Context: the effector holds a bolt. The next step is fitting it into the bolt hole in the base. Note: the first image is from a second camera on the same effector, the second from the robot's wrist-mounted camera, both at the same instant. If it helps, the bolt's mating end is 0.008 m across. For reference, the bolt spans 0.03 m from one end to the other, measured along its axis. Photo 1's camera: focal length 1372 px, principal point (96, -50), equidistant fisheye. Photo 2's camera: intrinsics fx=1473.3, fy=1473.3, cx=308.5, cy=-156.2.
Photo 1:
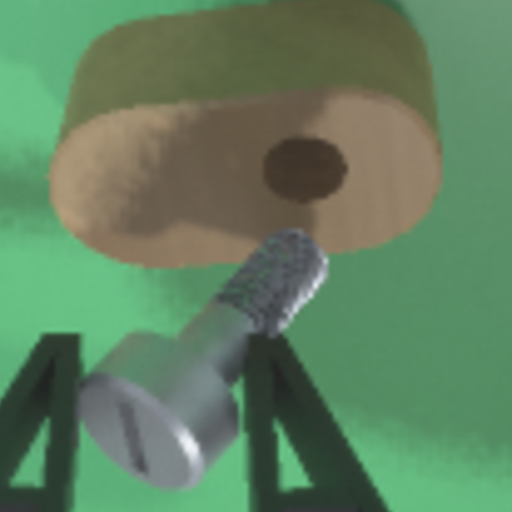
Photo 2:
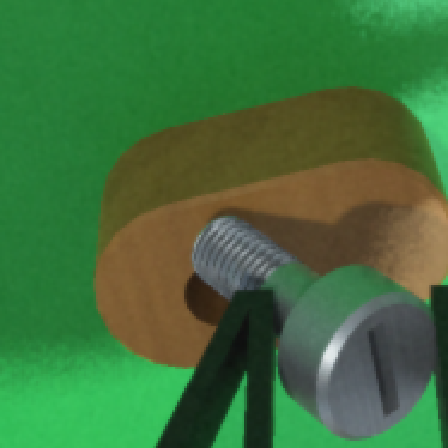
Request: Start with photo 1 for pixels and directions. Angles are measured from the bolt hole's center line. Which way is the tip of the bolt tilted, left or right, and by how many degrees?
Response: Right, 31 degrees
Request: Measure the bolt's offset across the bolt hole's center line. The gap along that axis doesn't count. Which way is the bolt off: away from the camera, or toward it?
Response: away
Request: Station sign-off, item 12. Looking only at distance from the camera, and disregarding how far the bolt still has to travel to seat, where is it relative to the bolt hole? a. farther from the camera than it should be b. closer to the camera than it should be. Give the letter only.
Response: a
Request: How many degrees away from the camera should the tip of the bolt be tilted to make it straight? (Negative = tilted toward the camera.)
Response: 2°
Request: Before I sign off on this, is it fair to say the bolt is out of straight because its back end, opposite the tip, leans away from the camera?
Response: Yes
